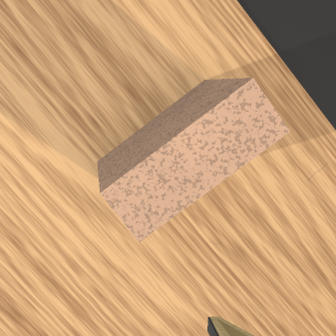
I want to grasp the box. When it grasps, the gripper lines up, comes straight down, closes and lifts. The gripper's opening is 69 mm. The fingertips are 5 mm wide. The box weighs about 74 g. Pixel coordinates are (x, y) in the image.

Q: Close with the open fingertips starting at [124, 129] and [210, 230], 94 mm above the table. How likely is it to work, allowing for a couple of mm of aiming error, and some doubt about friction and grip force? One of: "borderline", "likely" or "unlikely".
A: likely
